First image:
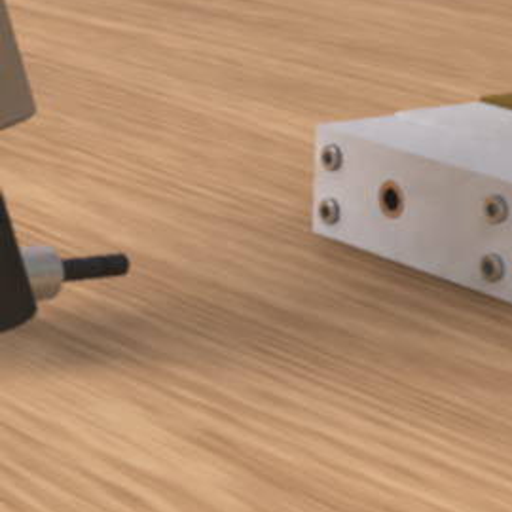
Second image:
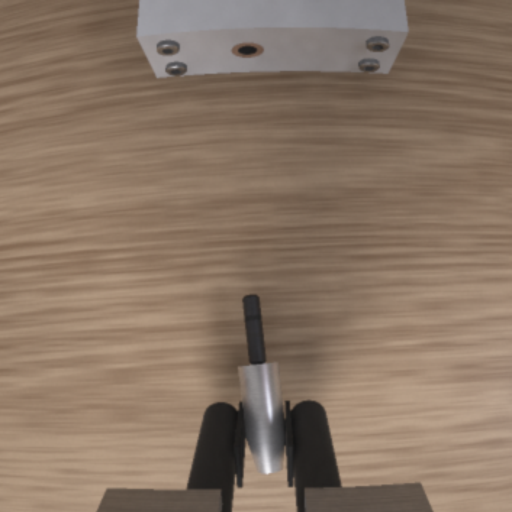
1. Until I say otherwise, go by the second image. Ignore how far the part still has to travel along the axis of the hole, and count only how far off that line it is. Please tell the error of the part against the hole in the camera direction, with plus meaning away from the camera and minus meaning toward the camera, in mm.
+3.4 mm

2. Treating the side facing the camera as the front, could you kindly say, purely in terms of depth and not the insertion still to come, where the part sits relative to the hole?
Behind it

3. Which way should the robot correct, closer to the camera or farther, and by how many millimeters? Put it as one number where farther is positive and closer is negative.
-3.4 mm

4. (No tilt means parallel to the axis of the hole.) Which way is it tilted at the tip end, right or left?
left

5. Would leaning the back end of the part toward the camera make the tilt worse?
Yes

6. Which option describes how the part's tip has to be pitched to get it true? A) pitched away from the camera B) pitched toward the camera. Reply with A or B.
B

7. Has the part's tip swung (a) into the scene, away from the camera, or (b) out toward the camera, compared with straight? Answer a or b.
a
